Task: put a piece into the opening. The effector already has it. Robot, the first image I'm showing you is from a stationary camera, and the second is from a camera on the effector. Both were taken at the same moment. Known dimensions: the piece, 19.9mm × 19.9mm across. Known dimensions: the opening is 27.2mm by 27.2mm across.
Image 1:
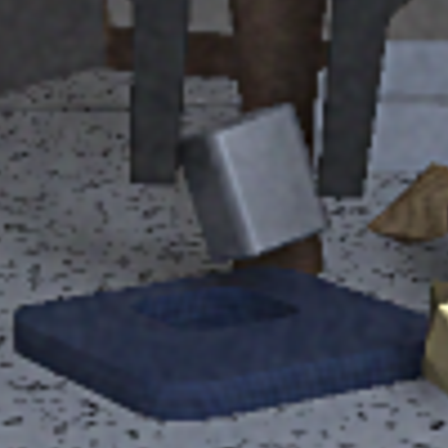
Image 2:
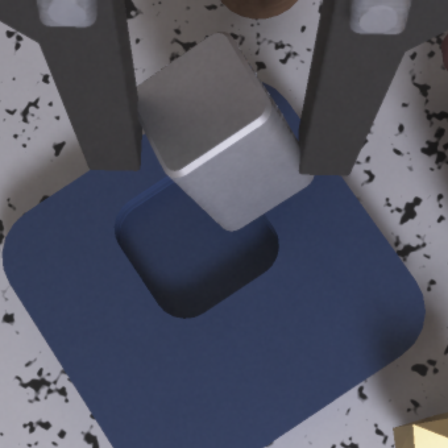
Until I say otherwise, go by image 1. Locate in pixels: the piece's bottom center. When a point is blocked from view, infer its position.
(271, 245)
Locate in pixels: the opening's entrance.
(213, 307)
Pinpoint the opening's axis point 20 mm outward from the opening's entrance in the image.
(212, 207)
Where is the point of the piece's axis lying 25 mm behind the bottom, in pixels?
(232, 124)
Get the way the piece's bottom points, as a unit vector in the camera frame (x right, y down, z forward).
[0.33, 0.94, 0.11]
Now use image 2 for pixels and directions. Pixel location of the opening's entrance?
(196, 236)
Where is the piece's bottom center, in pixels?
(251, 168)
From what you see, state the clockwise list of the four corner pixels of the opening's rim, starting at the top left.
(101, 219), (215, 143), (292, 254), (176, 331)
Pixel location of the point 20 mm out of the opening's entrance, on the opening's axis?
(184, 209)
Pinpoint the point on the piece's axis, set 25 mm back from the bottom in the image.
(198, 103)
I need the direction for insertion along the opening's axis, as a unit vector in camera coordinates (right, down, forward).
[0.07, 0.12, 0.99]
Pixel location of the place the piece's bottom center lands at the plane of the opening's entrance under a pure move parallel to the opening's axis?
(253, 184)
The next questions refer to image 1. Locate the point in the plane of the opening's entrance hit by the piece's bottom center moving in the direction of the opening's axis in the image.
(271, 293)
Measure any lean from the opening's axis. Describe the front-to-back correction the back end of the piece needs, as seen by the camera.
Leaning toward the camera
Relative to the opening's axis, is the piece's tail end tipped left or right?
left
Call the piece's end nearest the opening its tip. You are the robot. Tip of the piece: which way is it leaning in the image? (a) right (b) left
a
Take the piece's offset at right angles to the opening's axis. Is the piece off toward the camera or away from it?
away
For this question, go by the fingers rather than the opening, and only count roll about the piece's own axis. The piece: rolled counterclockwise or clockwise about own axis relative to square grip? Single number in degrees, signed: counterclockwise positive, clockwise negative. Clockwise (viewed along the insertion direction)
27
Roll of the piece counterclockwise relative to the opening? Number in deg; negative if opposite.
-6
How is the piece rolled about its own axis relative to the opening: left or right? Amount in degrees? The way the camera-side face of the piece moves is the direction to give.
left, 6°
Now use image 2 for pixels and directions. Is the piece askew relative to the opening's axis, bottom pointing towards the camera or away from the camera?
towards
